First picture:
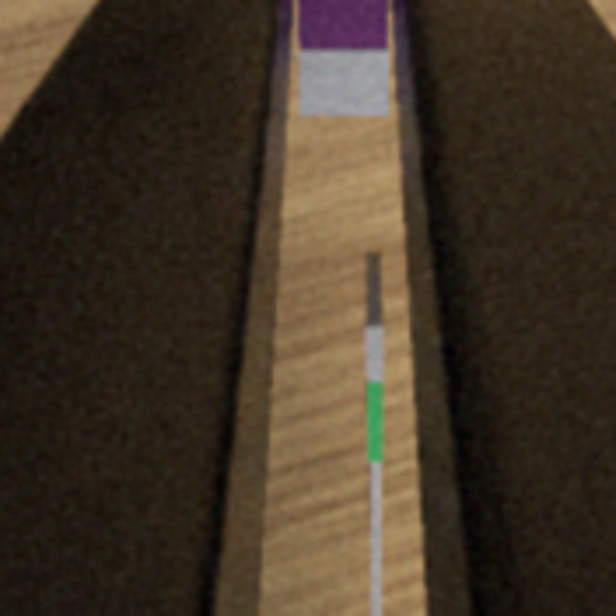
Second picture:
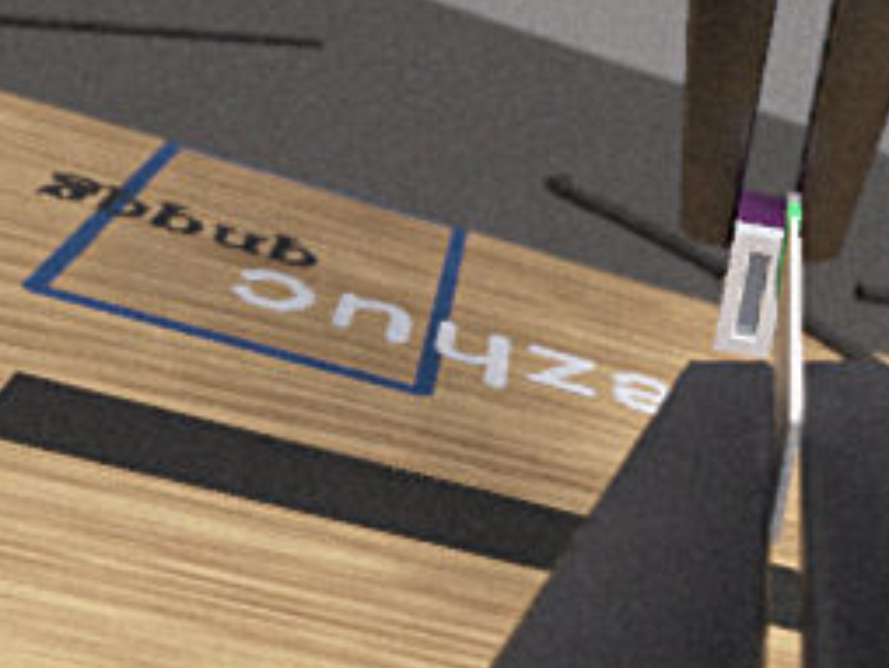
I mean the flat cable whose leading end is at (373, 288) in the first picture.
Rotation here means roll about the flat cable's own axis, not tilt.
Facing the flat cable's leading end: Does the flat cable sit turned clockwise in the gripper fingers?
No
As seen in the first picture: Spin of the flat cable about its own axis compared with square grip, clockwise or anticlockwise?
Anticlockwise
